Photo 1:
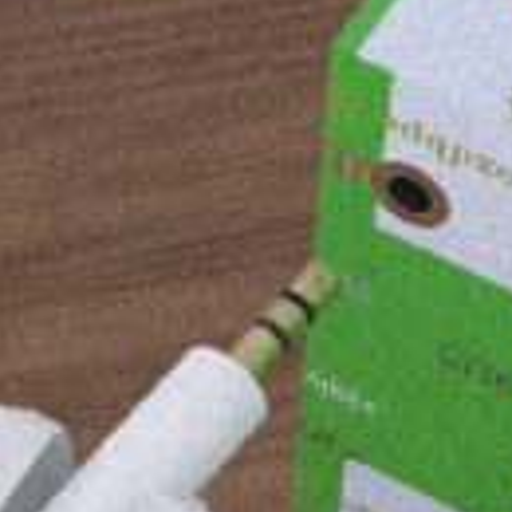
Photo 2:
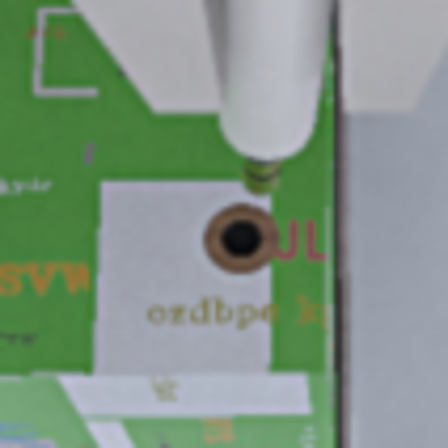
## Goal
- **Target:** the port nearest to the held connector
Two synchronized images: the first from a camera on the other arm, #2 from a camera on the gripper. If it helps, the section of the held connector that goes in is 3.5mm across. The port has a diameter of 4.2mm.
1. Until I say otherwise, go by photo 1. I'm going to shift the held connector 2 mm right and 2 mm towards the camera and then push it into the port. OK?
No. Tilt the held connector's back end 6° right, pivoting on its tip. Then make that move, and push it straight in.
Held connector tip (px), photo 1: (328, 274)
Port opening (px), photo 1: (409, 194)
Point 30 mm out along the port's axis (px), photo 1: (226, 457)
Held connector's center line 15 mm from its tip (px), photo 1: (219, 393)
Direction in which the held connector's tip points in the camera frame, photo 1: [0.61, -0.66, 0.43]
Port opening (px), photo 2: (241, 238)
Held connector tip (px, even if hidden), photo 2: (260, 181)
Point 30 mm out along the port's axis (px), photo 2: (213, 96)
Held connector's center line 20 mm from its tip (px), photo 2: (270, 84)
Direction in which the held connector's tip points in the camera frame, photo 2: [-0.11, 0.31, 0.94]
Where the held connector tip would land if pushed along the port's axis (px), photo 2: (266, 221)
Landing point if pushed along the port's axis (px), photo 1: (383, 196)
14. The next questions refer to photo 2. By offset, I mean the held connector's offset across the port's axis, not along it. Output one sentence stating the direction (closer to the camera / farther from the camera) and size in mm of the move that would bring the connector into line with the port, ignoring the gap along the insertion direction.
Move it 1 mm closer to the camera.
